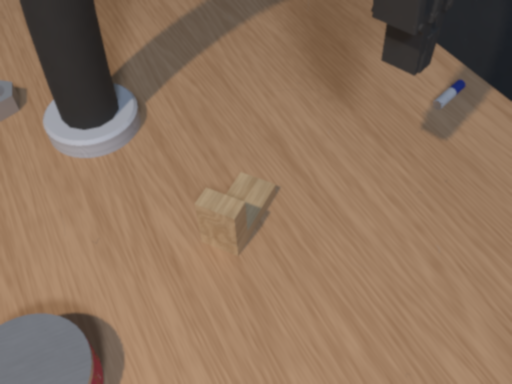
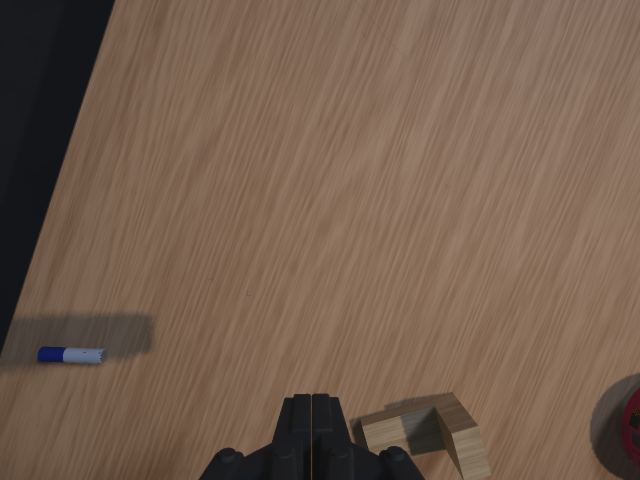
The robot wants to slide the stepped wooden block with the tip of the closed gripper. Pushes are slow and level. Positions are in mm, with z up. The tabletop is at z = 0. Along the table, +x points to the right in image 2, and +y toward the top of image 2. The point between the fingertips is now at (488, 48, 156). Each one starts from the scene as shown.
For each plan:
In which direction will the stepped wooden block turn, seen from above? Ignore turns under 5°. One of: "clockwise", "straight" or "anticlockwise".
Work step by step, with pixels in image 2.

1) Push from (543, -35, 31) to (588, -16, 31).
Center of mass: (433, 433)
Path: (393, 451) to (461, 423)
Looking along the push, its line passes 7 mm left of the center of mass.
Pushing on the left turns it clockwise.
Answer: clockwise

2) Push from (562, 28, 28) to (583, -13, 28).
Center of mass: (433, 433)
Path: (422, 358) to (452, 417)
Looking along the push, its line passes 17 mm left of the center of mass.
Pushing on the left turns it clockwise.
Answer: clockwise
